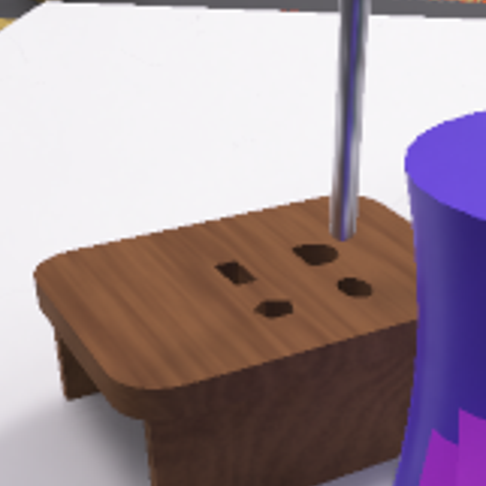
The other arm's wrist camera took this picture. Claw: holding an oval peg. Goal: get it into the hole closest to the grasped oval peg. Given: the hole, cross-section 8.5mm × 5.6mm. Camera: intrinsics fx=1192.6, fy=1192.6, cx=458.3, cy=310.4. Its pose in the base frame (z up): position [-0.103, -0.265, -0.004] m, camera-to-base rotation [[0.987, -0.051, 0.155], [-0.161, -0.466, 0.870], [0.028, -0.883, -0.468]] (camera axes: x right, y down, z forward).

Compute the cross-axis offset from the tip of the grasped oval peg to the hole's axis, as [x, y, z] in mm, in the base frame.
[1.9, -0.2, 0.0]
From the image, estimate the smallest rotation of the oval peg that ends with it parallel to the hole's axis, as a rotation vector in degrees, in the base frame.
[-8, -3, 0]
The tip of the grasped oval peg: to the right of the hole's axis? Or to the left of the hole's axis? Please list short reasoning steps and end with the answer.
Leading end at [342, 230], hole at [354, 287]
Gap along the axis ≈ 11.0 mm
Pushed straight in, it lands at [343, 287]
Its miss has a component of 10.9 px to the left
Scale that way ≈ 5.63 px/mm
Offset = 10.9 / 5.63 = 1.9 mm
Final answer: left
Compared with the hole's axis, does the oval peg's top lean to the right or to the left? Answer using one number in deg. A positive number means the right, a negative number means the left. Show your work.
Leading end at [342, 230]
30 mm back along its center line: [351, 70]
If it were straight, that would be at [339, 61]
The difference has a component of 11.7 px to the right
At about 6.25 px/mm, that's 11.7 / 6.25 = 1.9 mm
Its top leans asin(1.9 / 30) = 4° that way, so its leading end points to the left
Final answer: 4
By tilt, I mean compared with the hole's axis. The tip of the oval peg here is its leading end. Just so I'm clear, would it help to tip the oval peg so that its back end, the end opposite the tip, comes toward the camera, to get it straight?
No
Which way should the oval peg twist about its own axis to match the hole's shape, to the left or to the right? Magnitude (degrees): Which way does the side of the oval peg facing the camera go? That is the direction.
Hard to tell from this view: probably between 6° right and 39° right. I'd look again from closer, or from another side.
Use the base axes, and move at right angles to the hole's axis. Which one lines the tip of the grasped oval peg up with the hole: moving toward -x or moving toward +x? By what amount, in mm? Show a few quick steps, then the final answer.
Move to the right ≈ 1.9 mm, along [1.00, -0.07, 0.00]
Move further from the camera ≈ -0.1 mm, along [0.07, 1.00, 0.00]
x: 1.9 × 1.0 + -0.1 × 0.07 = 1.9 mm
Final answer: 1.9 mm +x
